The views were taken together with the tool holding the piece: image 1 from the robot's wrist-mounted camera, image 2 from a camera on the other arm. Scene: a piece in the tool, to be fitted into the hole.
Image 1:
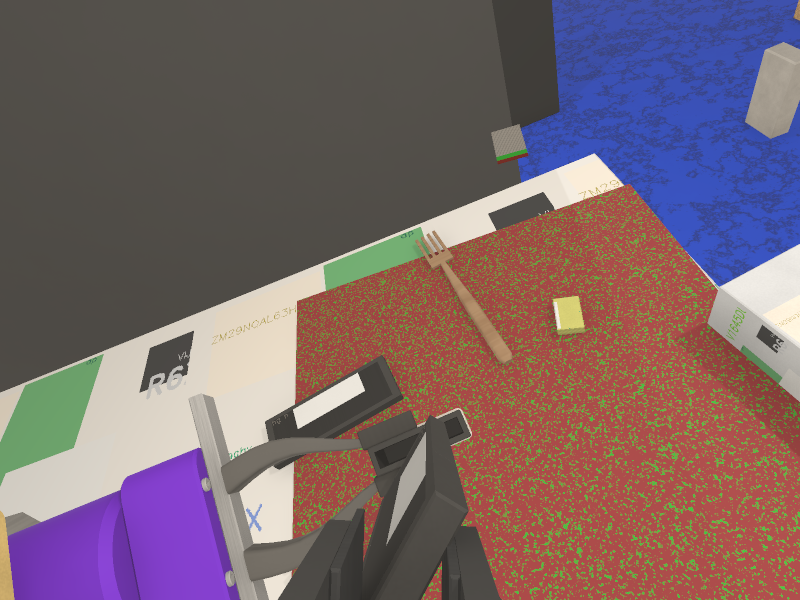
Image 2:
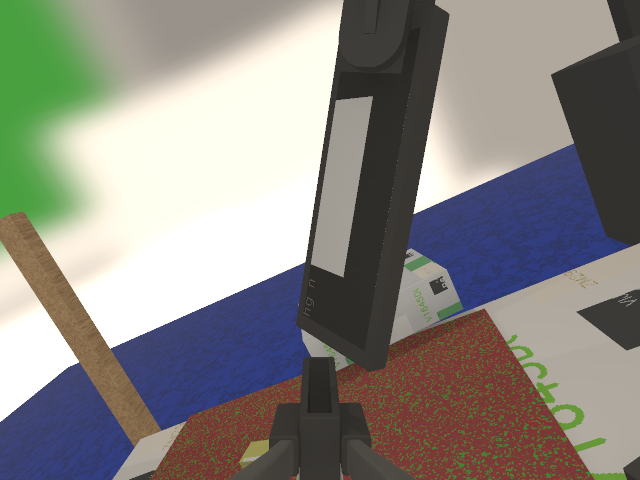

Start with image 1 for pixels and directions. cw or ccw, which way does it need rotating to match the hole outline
cw
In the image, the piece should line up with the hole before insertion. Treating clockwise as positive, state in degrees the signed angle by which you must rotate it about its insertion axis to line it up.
+36.8°
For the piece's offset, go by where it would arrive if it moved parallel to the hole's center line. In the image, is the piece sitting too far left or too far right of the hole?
Left
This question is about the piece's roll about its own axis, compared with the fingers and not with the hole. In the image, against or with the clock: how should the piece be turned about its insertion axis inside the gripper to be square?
against the clock
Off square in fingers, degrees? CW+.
+28.4°
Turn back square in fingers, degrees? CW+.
-28.4°
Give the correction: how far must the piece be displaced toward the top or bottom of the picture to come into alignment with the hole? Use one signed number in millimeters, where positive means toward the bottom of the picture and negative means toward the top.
-6 mm
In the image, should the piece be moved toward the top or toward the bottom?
Top
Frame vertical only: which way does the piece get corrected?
Toward the top
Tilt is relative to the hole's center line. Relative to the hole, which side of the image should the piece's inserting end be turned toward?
Right
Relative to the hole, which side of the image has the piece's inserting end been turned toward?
Left
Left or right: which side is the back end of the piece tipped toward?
Right
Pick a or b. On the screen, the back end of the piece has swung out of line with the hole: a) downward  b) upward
a
